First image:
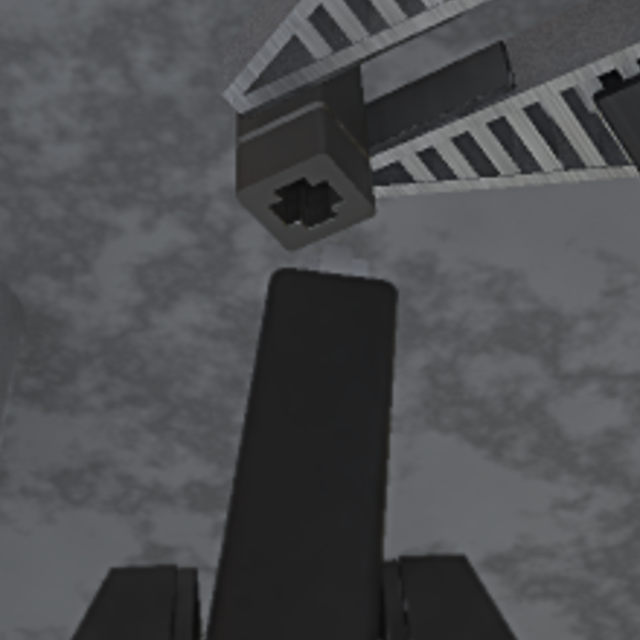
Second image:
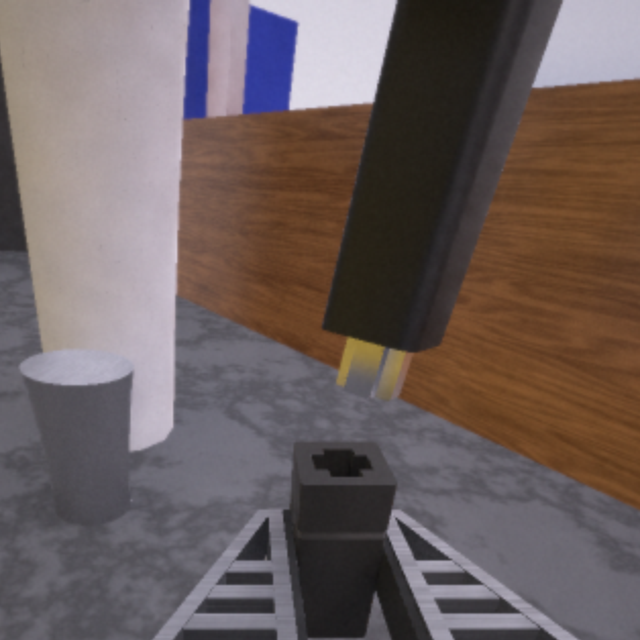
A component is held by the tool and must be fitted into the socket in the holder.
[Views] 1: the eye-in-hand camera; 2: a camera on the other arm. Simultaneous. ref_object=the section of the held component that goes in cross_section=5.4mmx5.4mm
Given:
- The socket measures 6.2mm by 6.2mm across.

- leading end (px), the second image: (366, 391)
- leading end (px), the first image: (336, 266)
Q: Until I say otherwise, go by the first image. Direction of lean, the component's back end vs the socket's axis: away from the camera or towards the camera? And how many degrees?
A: towards, 6.3°
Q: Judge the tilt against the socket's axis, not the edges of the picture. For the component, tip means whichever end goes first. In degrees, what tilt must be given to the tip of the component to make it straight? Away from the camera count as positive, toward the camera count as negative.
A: -6.3°
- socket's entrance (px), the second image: (341, 461)
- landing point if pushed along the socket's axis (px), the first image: (330, 186)
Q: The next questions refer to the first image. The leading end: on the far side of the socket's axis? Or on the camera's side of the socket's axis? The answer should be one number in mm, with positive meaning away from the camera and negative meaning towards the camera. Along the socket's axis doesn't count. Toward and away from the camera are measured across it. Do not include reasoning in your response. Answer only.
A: -2.2
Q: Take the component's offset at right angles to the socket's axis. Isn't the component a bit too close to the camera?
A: Yes
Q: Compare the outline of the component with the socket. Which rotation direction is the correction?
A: Counterclockwise
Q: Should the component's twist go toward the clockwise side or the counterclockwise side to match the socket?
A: counterclockwise
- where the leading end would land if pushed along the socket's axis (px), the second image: (354, 475)
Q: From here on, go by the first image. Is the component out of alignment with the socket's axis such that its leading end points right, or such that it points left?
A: right
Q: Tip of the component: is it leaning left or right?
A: Right.
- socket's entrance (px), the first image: (306, 204)
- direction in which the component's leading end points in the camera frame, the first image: [0.11, -0.53, 0.84]
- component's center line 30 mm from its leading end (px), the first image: (297, 595)
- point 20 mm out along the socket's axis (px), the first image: (315, 391)
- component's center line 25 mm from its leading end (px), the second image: (471, 36)
